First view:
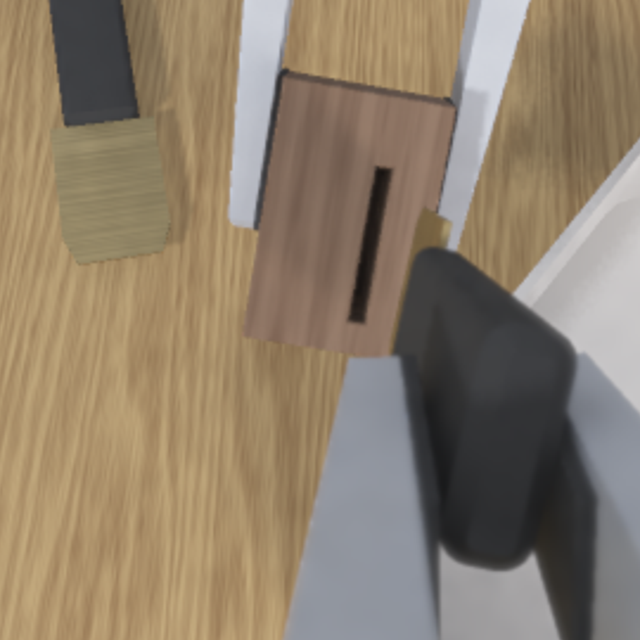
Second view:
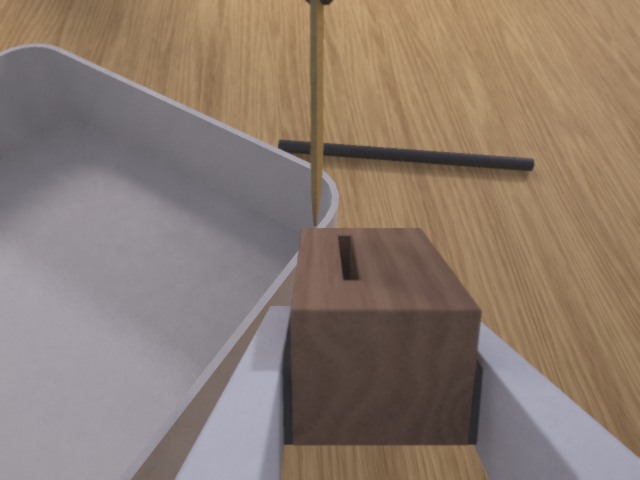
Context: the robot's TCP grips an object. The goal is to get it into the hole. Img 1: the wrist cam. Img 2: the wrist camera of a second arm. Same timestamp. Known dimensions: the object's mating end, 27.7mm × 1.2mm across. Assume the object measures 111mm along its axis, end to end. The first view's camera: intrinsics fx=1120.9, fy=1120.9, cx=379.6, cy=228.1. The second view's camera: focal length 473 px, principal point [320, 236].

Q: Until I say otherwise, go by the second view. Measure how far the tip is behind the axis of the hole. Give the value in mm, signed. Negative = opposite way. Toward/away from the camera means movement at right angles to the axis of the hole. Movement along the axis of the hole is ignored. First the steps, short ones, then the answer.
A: Tip at [317, 207], hole at [347, 254]
Gap along the axis ≈ 9.7 mm
Pushed straight in, it lands at [317, 249]
Its miss has a component of 4.6 px away from the viewer
Scale that way ≈ 1.43 px/mm
Offset = 4.6 / 1.43 = 3.2 mm
Answer: 3.2
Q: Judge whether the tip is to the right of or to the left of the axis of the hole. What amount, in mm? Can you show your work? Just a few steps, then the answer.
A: Tip at [317, 207], hole at [347, 254]
Gap along the axis ≈ 9.7 mm
Pushed straight in, it lands at [317, 249]
Its miss has a component of 29.5 px to the left
Scale that way ≈ 4.44 px/mm
Offset = 29.5 / 4.44 = 6.6 mm
Answer: left, 6.6 mm
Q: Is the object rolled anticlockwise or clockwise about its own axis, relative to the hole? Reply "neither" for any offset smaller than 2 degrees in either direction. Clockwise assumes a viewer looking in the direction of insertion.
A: clockwise
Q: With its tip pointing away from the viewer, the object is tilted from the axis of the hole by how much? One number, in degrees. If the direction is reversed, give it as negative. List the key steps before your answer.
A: If it were straight, the object would be seen about 76° from end-on
It's seen about 70° from end-on
Its back end leans 76 - 70 = 6° toward the viewer, so its tip points away from the viewer
Answer: 6
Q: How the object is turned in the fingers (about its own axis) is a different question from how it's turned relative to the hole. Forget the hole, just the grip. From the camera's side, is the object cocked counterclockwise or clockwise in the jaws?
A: clockwise
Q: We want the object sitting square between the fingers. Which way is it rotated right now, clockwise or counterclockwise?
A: Right now it's rotated clockwise, by 14°.
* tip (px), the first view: [404, 281]
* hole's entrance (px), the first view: [370, 246]
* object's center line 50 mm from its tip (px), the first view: [433, 327]
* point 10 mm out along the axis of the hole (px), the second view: [348, 210]
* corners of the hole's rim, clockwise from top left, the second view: [337, 234], [350, 234], [359, 279], [343, 279]
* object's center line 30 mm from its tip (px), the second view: [317, 64]
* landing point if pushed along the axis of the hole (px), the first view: [401, 269]
